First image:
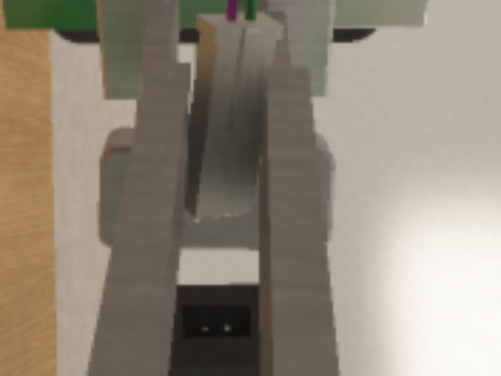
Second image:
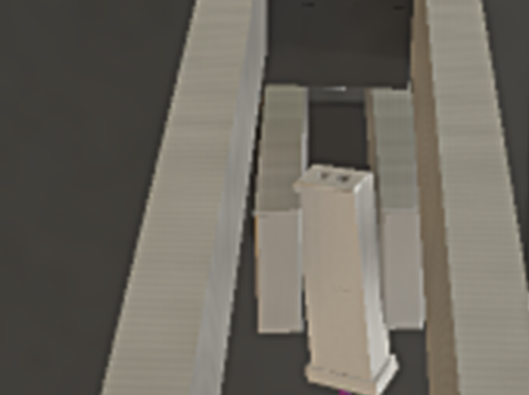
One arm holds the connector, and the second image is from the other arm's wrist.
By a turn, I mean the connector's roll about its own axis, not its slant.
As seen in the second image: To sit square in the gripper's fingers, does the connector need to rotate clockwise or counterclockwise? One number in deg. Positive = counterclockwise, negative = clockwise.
28
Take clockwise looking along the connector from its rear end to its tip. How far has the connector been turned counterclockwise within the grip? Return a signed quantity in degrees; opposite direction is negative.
28
